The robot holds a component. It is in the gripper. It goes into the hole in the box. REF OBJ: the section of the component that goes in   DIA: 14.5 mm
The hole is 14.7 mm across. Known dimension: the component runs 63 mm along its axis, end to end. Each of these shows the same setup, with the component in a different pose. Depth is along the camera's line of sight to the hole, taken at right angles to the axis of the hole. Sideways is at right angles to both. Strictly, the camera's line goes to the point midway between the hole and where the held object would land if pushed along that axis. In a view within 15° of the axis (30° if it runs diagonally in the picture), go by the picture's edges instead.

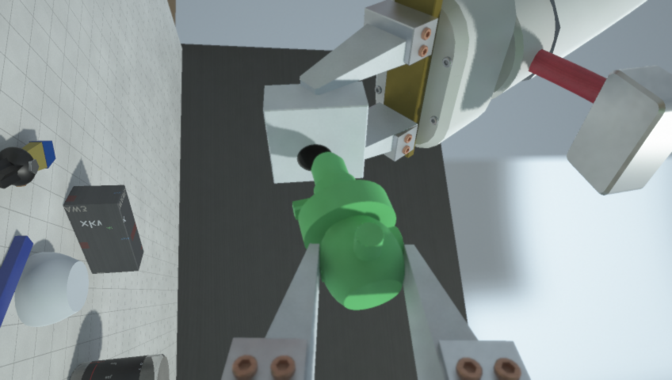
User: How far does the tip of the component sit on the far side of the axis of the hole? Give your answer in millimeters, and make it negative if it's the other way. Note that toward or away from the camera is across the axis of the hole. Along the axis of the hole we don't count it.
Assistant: -3.6
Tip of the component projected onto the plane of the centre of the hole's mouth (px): (324, 151)
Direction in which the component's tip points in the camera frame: [-0.26, -0.75, 0.61]
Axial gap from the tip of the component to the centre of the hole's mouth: 6.8 mm

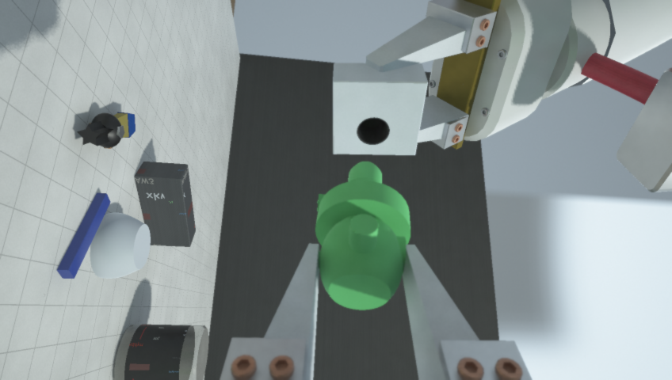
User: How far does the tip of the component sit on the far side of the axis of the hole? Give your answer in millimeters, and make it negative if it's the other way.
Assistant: 2.7
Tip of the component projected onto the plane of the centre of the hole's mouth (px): (363, 137)
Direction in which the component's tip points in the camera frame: [0.09, -0.66, 0.74]
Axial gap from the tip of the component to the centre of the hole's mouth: 26.1 mm

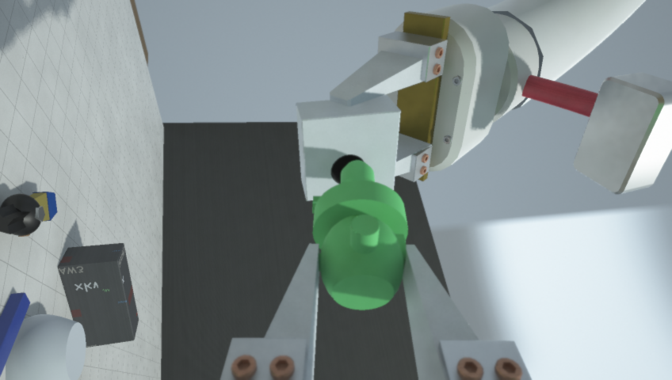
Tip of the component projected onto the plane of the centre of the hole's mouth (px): (355, 167)
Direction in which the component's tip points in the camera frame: [0.01, -0.67, 0.74]
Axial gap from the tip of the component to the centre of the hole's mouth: 2.5 mm

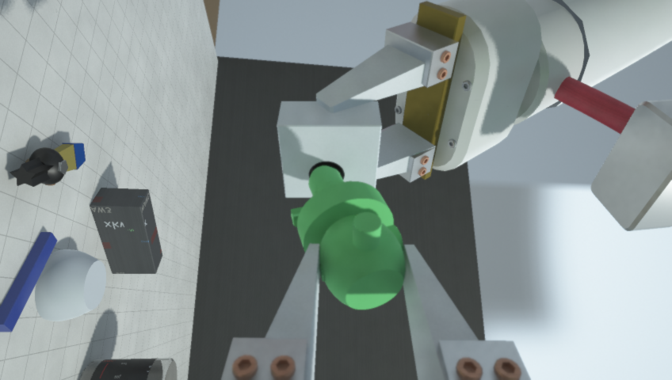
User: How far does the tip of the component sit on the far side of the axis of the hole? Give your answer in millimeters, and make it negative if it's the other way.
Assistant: -1.1
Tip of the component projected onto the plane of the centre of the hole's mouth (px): (322, 173)
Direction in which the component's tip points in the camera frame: [-0.30, -0.62, 0.73]
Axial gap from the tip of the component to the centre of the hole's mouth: 1.7 mm

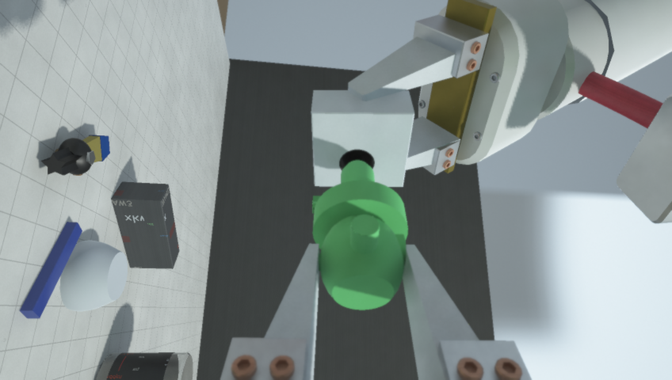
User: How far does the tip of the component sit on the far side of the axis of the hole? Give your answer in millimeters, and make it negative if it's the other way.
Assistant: 0.0
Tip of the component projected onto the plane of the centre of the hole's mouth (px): (356, 163)
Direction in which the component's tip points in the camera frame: [0.01, -0.67, 0.74]
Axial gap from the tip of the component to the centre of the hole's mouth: 4.4 mm

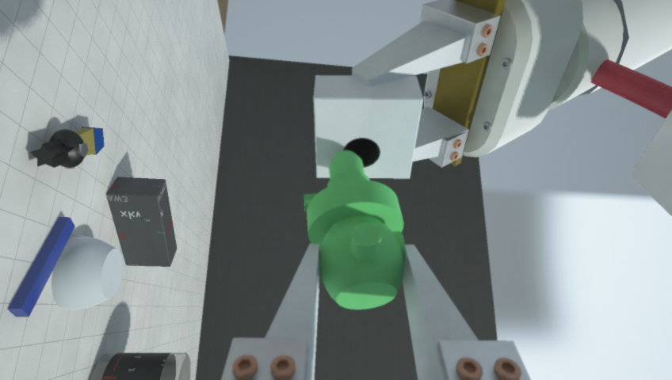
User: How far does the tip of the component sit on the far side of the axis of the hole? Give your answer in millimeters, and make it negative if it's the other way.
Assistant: 2.1
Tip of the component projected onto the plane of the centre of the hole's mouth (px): (344, 157)
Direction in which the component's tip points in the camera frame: [-0.10, -0.77, 0.63]
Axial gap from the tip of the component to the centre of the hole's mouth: 1.1 mm

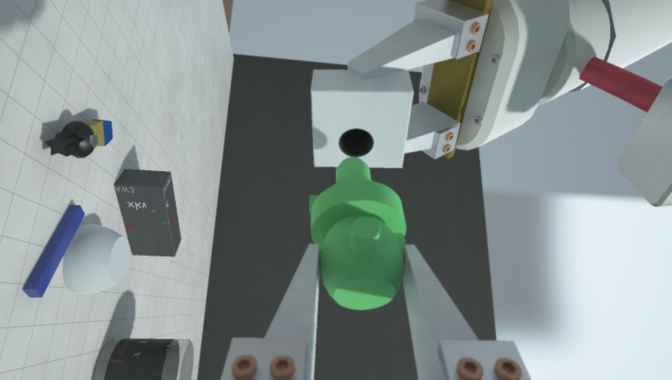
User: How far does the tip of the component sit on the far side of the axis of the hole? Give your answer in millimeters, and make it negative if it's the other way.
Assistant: 3.9
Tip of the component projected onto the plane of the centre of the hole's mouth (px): (351, 150)
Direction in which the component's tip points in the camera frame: [-0.03, -0.71, 0.71]
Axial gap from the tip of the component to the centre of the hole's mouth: 11.5 mm

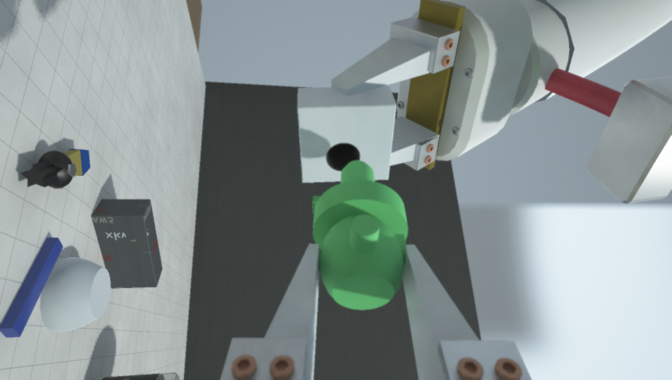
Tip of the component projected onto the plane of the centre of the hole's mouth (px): (354, 156)
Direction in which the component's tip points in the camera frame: [0.01, -0.67, 0.74]
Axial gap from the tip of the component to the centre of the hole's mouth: 10.8 mm
